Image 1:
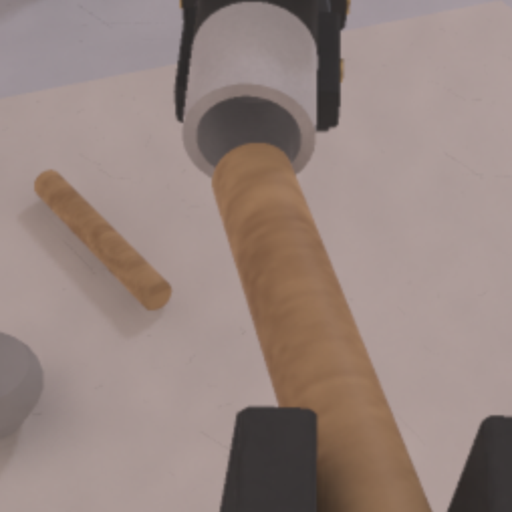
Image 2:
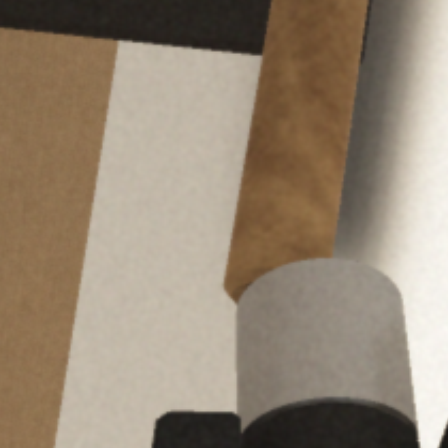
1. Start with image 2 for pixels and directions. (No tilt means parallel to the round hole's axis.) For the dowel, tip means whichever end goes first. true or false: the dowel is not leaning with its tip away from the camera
false
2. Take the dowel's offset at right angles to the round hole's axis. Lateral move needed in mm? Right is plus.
5.0 mm
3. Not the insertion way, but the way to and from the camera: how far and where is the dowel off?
0.9 mm too close to the camera
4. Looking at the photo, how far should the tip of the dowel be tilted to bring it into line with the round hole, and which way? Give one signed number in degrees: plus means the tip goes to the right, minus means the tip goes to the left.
10°
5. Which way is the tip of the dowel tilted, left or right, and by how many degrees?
Left, 10 degrees
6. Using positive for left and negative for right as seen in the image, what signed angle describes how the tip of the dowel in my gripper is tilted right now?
10°
